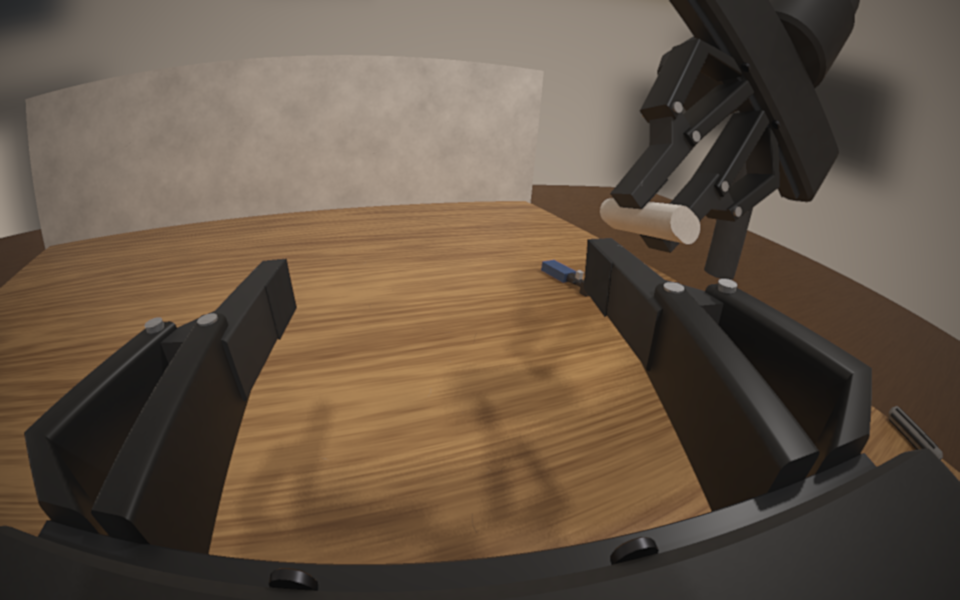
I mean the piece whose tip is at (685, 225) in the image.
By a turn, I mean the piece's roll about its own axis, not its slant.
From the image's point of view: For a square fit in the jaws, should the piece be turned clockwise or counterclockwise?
Clockwise
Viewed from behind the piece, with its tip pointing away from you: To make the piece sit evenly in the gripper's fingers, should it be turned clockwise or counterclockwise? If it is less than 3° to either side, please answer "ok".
Counterclockwise
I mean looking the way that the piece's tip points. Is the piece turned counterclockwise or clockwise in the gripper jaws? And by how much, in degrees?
Clockwise, 13°
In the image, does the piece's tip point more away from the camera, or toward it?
Toward
